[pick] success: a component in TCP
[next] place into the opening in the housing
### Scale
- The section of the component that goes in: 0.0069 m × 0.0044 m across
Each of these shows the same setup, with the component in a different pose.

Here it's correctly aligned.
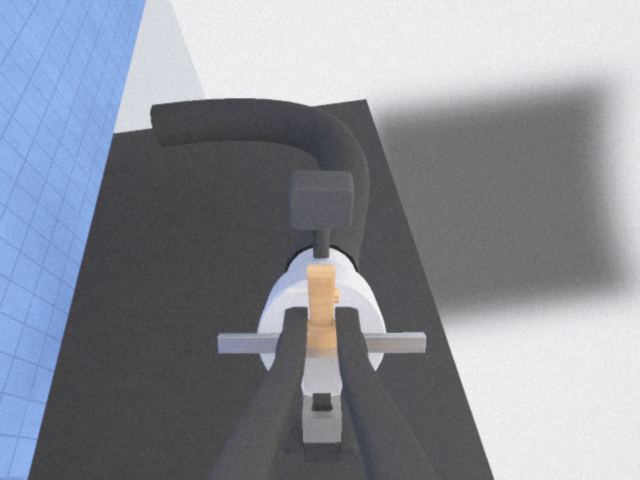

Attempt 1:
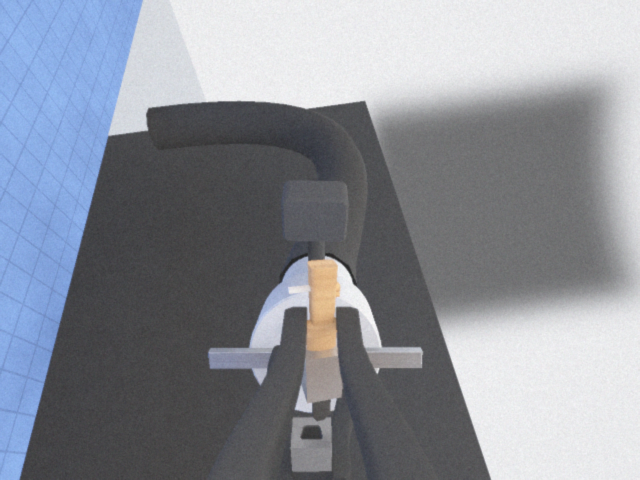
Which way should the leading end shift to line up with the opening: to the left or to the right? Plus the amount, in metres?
0.0031 m left
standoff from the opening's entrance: 0.0051 m
